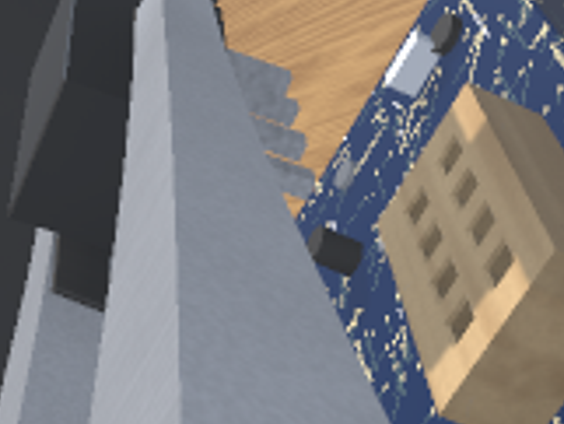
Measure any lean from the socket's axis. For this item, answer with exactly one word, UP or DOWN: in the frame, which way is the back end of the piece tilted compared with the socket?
DOWN
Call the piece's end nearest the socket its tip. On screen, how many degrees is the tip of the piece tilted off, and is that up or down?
4°, up
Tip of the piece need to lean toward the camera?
No
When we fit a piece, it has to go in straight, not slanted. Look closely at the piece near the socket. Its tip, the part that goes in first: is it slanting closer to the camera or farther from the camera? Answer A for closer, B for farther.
A
